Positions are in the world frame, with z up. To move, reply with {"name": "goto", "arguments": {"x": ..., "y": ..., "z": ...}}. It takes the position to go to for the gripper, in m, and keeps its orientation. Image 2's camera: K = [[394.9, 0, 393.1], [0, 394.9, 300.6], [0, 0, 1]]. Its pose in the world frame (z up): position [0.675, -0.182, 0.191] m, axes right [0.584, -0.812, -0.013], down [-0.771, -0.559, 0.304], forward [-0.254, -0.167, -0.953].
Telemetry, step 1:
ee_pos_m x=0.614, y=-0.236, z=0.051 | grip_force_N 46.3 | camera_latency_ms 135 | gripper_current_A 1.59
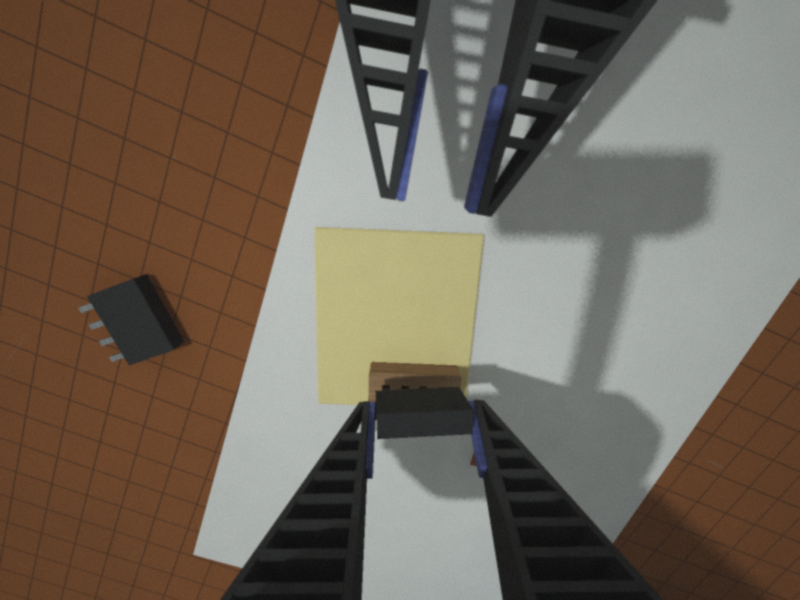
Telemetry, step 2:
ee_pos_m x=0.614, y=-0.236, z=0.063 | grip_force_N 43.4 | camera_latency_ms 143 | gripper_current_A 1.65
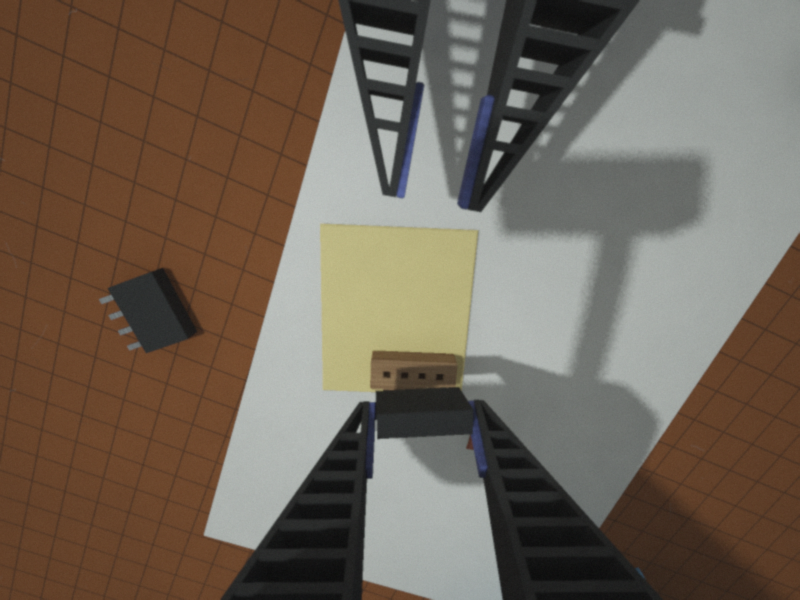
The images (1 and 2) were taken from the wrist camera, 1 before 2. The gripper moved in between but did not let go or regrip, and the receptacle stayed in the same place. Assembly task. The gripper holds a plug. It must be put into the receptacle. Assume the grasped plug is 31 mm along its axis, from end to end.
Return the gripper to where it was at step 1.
{"name": "goto", "arguments": {"x": 0.614, "y": -0.236, "z": 0.051}}

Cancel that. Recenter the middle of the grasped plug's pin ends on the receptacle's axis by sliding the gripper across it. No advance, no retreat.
{"name": "goto", "arguments": {"x": 0.613, "y": -0.237, "z": 0.063}}

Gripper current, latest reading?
1.65 A

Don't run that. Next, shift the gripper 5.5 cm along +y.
{"name": "goto", "arguments": {"x": 0.614, "y": -0.181, "z": 0.063}}
